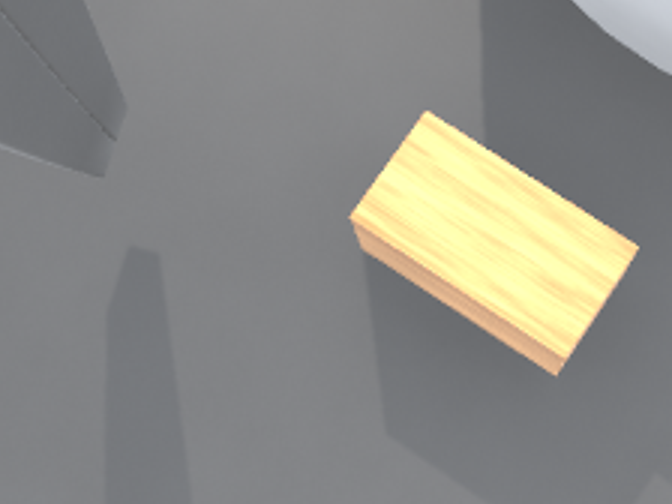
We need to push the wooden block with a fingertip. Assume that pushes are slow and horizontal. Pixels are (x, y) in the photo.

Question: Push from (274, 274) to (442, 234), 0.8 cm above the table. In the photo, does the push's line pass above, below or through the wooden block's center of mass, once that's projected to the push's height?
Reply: Above it

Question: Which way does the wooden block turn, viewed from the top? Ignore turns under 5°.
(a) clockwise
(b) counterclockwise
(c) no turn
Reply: a
